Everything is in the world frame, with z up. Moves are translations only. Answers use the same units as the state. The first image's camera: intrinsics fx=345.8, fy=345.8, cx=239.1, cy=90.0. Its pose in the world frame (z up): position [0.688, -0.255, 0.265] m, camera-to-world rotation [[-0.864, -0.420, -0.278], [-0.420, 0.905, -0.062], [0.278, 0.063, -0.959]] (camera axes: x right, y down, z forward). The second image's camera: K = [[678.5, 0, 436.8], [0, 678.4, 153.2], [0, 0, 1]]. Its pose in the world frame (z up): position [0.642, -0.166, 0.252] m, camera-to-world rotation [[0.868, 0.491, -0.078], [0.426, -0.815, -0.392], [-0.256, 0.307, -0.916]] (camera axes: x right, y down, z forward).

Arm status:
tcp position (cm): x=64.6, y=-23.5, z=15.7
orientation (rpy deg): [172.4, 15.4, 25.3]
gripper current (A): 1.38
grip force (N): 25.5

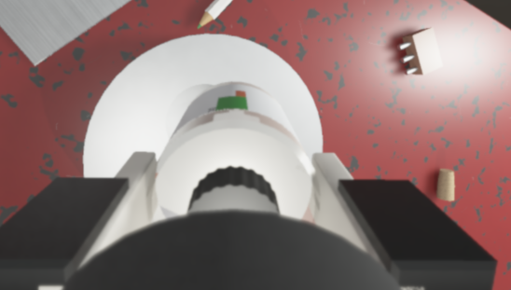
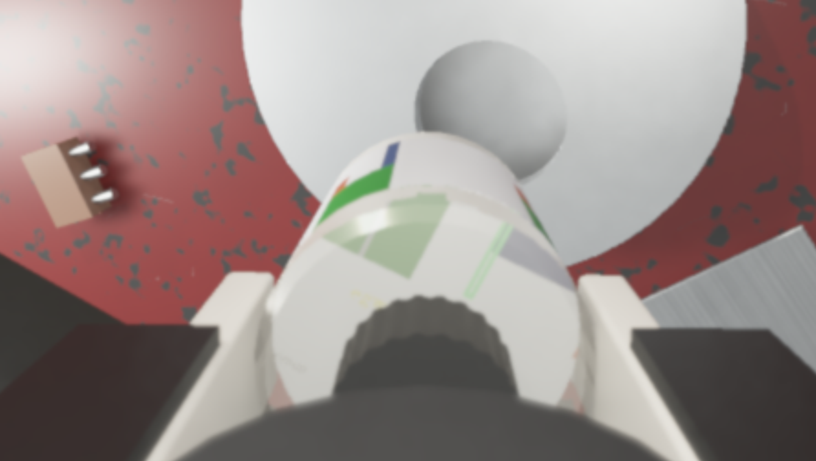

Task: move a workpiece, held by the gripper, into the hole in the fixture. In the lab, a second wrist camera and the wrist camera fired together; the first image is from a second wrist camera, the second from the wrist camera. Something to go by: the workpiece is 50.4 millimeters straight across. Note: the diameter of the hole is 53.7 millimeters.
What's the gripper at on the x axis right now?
64.6 cm
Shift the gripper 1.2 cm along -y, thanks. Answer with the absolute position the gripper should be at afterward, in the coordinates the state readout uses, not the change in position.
x=64.6, y=-24.7, z=15.7
